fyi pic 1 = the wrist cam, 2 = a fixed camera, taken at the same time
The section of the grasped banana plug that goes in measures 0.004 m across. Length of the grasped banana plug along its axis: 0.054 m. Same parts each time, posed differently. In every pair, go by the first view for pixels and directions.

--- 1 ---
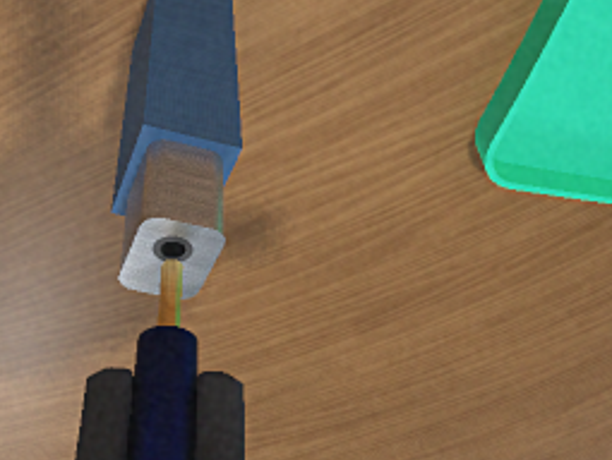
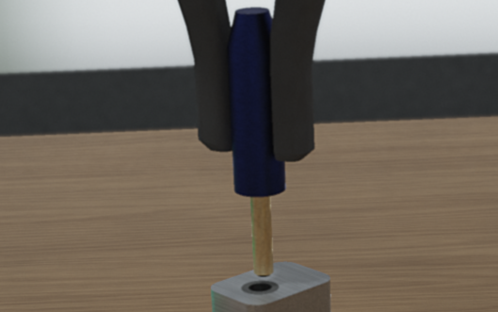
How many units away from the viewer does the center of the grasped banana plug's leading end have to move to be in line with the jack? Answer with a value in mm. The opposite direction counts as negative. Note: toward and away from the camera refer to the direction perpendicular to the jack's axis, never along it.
-1.6
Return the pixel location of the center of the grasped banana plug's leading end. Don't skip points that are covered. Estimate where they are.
x=172, y=264

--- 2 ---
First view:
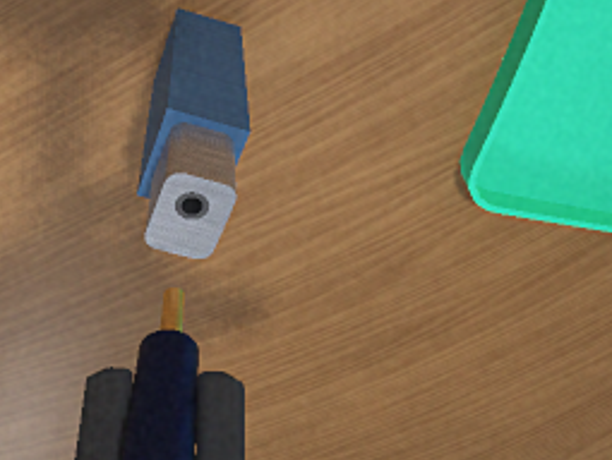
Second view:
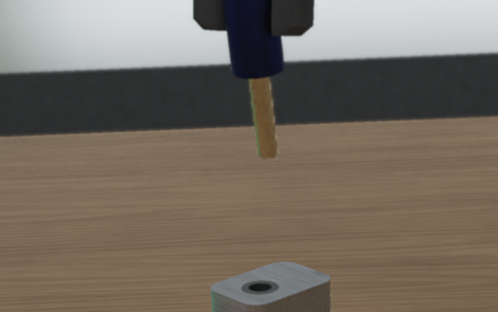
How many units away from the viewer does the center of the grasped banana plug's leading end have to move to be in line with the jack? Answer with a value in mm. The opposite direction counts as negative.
-1.0
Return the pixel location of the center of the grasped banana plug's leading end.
x=174, y=293
